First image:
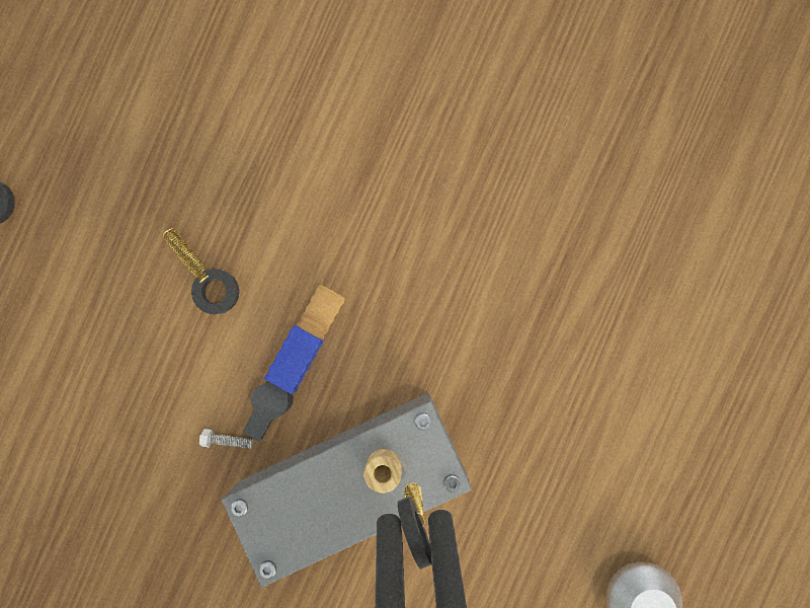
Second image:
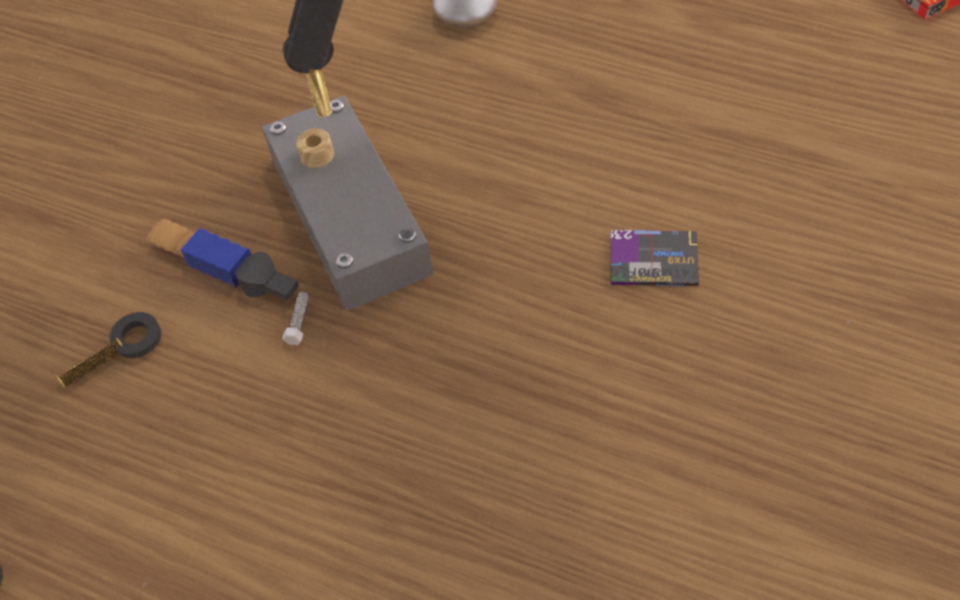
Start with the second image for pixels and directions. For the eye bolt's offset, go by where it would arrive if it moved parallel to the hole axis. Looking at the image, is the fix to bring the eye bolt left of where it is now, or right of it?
The fix is to bring it left.
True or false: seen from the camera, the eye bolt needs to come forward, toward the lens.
True
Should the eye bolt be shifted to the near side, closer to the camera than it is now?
Yes
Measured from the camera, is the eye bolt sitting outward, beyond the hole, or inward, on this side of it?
Outward
